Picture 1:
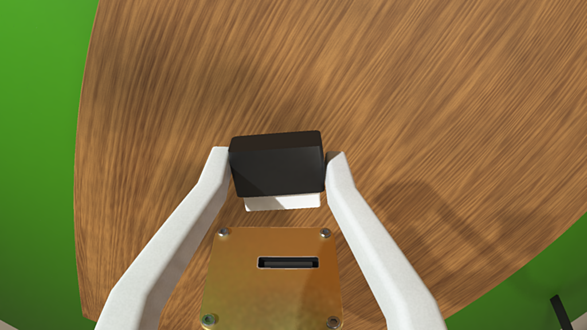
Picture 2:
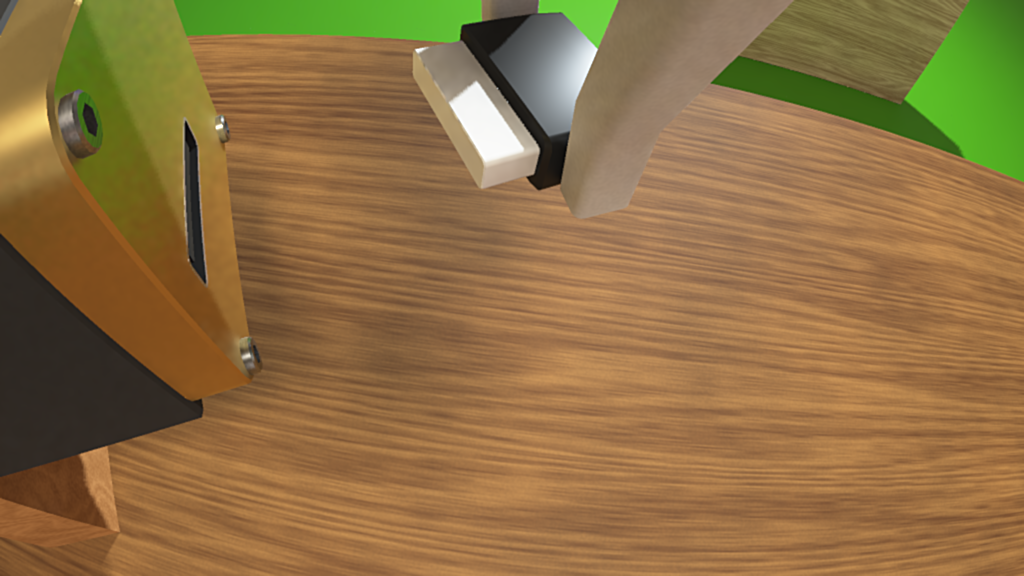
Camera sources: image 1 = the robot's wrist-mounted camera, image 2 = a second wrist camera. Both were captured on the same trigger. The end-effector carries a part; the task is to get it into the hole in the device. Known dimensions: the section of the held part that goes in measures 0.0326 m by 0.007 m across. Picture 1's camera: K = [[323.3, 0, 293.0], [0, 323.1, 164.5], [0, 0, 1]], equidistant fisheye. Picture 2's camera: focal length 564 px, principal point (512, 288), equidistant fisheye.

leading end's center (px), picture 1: (283, 204)
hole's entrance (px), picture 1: (288, 262)
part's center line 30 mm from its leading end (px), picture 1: (275, 146)
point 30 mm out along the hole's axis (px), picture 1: (288, 227)
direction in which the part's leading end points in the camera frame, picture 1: [0.08, 0.82, 0.57]
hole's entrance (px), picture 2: (192, 195)
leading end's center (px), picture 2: (444, 113)
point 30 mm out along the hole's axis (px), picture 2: (359, 143)
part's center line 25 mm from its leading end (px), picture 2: (565, 87)
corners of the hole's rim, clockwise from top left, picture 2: (184, 117), (197, 144), (207, 287), (188, 262)
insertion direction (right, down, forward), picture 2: [-0.93, 0.29, -0.24]
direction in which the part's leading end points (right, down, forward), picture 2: [-0.88, 0.32, -0.34]
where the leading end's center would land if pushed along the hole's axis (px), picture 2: (192, 186)
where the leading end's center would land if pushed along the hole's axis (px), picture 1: (284, 262)
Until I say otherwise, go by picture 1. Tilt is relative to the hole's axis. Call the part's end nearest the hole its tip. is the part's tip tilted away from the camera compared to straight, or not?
no
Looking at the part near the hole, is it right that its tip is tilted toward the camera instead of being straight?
Yes
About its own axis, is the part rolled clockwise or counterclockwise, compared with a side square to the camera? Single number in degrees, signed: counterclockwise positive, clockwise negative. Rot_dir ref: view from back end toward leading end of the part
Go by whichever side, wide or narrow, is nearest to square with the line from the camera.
-6
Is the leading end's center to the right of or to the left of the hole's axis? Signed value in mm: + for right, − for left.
-2
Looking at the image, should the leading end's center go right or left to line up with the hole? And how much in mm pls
right, 2 mm
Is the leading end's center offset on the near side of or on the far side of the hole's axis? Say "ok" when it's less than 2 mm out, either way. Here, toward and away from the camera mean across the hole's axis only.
ok
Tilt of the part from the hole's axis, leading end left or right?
right
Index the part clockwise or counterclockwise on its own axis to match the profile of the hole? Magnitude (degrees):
0 degrees
